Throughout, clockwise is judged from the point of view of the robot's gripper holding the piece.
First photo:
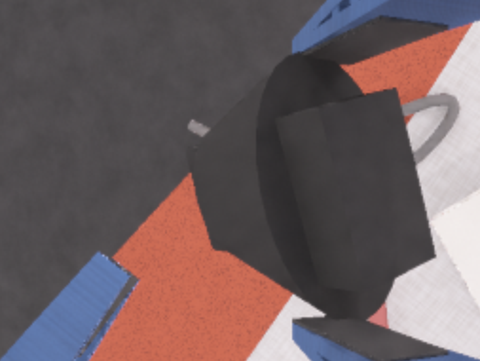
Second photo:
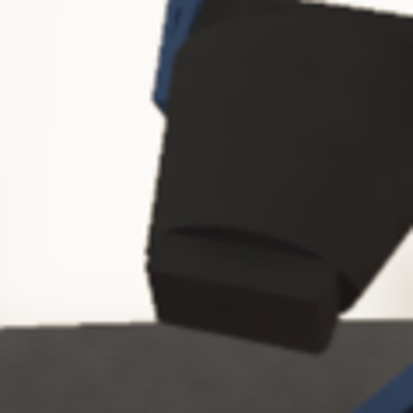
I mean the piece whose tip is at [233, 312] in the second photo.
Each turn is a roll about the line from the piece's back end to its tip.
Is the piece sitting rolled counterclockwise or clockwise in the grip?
counterclockwise
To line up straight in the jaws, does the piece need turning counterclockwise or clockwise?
clockwise
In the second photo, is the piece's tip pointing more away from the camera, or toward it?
toward
